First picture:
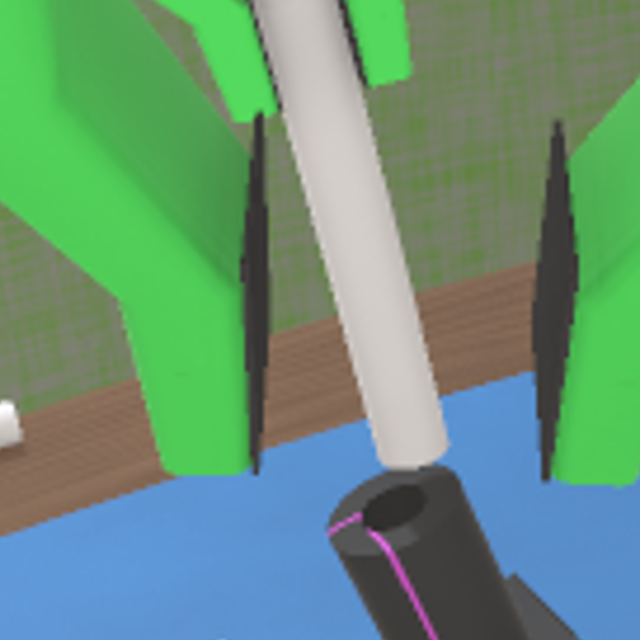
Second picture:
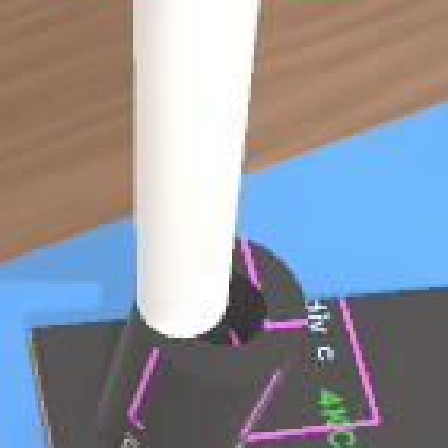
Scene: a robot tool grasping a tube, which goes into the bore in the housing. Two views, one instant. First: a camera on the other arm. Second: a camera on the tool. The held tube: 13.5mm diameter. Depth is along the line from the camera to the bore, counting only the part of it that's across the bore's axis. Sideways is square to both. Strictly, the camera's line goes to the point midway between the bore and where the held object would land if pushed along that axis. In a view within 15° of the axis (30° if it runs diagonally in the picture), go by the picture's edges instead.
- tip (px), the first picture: (413, 448)
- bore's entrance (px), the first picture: (393, 507)
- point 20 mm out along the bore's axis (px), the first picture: (352, 426)
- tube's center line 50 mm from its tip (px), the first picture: (352, 214)
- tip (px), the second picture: (181, 297)
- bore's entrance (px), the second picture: (223, 306)
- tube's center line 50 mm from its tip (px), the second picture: (192, 78)
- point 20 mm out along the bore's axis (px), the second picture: (253, 239)
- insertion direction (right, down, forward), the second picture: [-0.17, 0.42, 0.89]
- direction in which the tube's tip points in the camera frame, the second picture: [0.00, 0.44, 0.90]
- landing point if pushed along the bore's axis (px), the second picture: (172, 323)
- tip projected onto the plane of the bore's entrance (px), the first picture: (428, 480)

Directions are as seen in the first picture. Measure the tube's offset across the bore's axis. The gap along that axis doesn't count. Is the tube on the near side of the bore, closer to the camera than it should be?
No

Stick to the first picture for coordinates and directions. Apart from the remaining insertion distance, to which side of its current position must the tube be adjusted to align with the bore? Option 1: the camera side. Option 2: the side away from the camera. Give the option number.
1

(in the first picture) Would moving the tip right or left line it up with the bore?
left

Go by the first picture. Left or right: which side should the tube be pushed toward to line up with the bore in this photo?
left

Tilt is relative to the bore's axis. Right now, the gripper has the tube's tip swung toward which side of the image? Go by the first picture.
Left

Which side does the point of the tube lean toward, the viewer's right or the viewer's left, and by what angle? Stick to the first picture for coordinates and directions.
The viewer's left, 9.5°

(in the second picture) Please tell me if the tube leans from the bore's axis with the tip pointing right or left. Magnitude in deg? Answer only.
right, 9.3°

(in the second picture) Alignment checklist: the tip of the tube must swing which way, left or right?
left

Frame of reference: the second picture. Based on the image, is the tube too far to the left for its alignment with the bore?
Yes

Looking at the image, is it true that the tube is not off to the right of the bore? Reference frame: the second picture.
Yes
